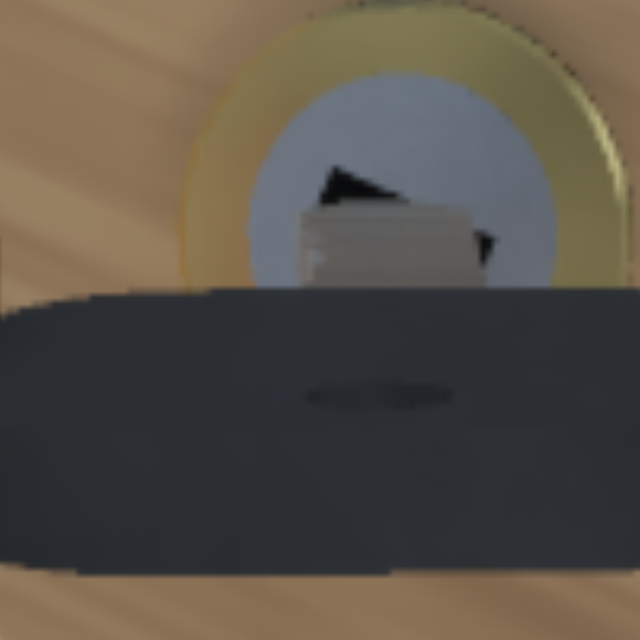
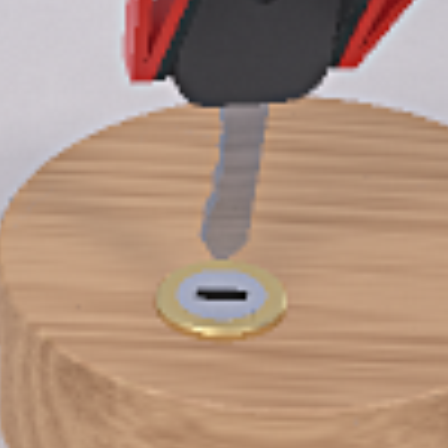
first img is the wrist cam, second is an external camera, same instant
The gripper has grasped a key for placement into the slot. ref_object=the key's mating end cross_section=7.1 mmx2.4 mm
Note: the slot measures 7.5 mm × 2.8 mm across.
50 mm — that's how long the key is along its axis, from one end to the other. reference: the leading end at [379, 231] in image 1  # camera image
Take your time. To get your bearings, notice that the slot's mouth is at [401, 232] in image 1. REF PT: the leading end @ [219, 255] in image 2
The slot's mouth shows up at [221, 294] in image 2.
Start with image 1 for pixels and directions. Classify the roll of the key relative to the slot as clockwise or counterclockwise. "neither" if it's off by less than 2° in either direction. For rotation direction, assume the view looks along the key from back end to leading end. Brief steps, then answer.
Across its leading end, its midline runs from [352, 231] to [405, 231]
Matched to the slot, that would run from [354, 220] to [403, 241]
So it's rolled about 23° counterclockwise
Answer: counterclockwise
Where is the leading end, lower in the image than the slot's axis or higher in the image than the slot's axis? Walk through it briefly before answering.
Leading end at [379, 231], slot at [401, 232]
Gap along the axis ≈ 6.5 mm
Pushed straight in, it lands at [396, 216]
Its miss has a component of 16.2 px toward the top of the picture
Scale that way ≈ 24.61 px/mm
Offset = 16.2 / 24.61 = 0.7 mm
Answer: higher
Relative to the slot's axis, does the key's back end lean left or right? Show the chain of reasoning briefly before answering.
Leading end at [379, 231]
50 mm back along its center line: [380, 500]
If it were straight, that would be at [150, 421]
The difference has a component of 228.7 px right
At about 40.03 px/mm, that's 228.7 / 40.03 = 5.7 mm
Its back end leans asin(5.7 / 50) = 7° that way, so its leading end points left
Answer: right
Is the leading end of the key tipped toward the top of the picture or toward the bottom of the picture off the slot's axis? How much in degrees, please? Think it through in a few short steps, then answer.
Leading end at [379, 231]
50 mm back along its center line: [380, 500]
If it were straight, that would be at [150, 421]
The difference has a component of 76.9 px toward the bottom of the picture
At about 42.59 px/mm, that's 76.9 / 42.59 = 1.8 mm
Its back end leans asin(1.8 / 50) = 2° that way, so its leading end points toward the top of the picture
Answer: up, 2°
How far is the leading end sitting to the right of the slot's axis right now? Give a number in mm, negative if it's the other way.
-0.2
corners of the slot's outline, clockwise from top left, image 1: [332, 165], [496, 238], [471, 301], [307, 227]
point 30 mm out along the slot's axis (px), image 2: [224, 120]
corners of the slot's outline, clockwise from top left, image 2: [196, 288], [247, 290], [246, 301], [195, 298]
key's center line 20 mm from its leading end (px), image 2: [237, 139]
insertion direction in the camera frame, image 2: [0.00, 0.86, 0.52]
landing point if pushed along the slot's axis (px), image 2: [218, 292]
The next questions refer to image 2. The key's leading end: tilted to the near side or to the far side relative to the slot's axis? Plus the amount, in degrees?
0°
